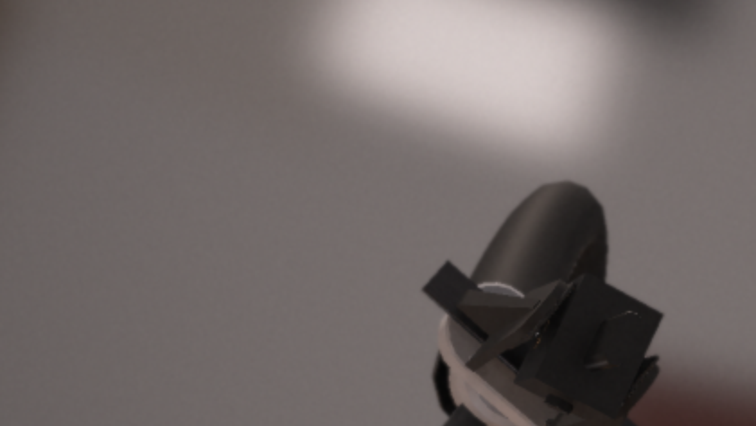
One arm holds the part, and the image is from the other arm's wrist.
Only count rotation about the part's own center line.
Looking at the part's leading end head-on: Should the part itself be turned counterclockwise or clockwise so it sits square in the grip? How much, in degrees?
13 degrees clockwise
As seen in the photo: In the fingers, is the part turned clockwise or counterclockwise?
Counterclockwise
